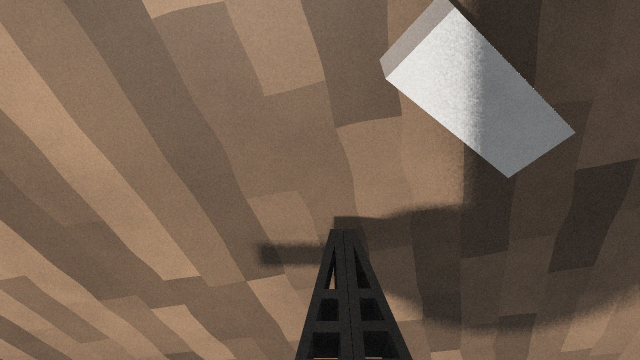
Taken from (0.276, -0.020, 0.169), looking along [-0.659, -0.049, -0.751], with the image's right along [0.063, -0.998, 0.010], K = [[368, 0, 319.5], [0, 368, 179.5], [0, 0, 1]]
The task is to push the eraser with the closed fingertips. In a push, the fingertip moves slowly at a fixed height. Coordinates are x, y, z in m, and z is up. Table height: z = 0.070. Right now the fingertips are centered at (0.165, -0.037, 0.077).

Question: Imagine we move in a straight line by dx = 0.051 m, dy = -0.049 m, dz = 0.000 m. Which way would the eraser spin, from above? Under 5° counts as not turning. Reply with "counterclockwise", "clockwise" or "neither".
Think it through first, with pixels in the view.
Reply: The push goes from (342, 239) to (518, 138).
In the view, it goes mostly right.
The center of mass is at (478, 96).
The push's line passes below the center of mass.
Pushing right, below the center of mass, turns it counterclockwise.
Answer: counterclockwise

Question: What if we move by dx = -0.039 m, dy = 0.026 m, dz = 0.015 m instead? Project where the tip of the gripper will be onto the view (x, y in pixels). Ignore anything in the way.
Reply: (272, 324)
